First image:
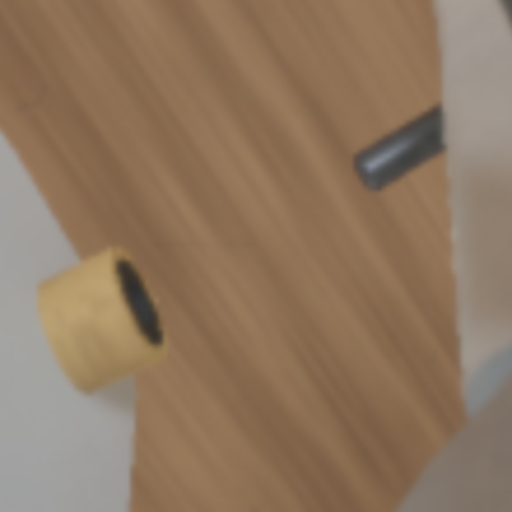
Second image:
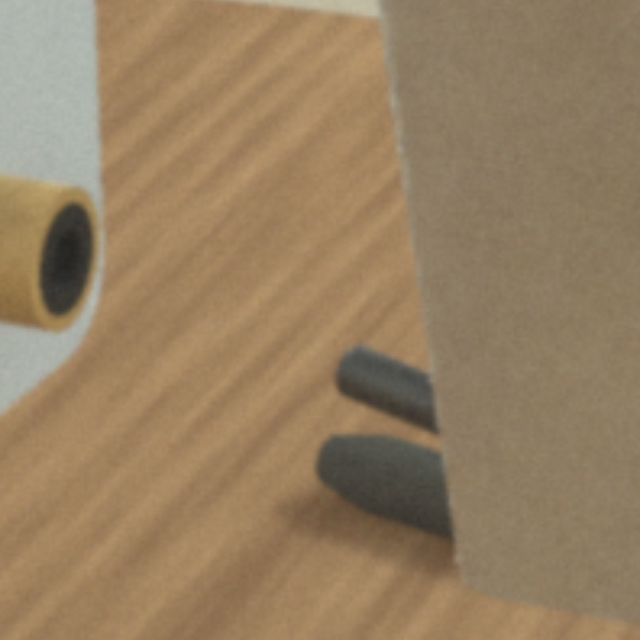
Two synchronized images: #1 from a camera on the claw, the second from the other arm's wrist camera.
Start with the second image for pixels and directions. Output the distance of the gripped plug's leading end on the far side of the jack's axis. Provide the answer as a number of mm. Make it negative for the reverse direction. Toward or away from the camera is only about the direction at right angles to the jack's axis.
2

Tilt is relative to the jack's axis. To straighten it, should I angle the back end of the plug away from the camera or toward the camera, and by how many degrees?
Toward the camera, 6.2 degrees

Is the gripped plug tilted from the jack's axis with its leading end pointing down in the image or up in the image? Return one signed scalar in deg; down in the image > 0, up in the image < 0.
-12.3

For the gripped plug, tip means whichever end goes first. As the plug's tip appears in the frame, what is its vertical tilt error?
Tip tilted up

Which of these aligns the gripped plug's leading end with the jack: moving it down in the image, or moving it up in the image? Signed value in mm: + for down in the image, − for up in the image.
-4

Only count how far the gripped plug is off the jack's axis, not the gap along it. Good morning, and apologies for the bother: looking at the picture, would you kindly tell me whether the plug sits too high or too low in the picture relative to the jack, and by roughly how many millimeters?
Too low, by 4 mm
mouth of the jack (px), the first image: (139, 302)
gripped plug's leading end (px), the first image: (360, 176)
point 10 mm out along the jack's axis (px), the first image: (241, 254)
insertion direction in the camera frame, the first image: [-0.90, 0.43, 0.03]
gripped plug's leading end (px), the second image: (343, 366)
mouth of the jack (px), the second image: (66, 259)
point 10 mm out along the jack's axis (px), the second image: (190, 281)
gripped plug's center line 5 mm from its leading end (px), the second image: (405, 392)
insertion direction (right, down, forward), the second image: [-0.94, -0.18, 0.29]
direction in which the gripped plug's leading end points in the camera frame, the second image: [-0.91, -0.39, 0.17]
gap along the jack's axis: 22 mm
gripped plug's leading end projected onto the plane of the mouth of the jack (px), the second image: (67, 317)
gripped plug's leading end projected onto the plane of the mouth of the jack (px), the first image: (142, 280)

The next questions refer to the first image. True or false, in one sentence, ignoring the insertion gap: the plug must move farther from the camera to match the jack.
False, it must not move farther from the camera.

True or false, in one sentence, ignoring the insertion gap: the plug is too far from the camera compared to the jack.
True, it is too far from the camera.

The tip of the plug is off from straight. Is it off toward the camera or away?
toward

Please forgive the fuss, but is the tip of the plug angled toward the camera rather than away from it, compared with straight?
Yes
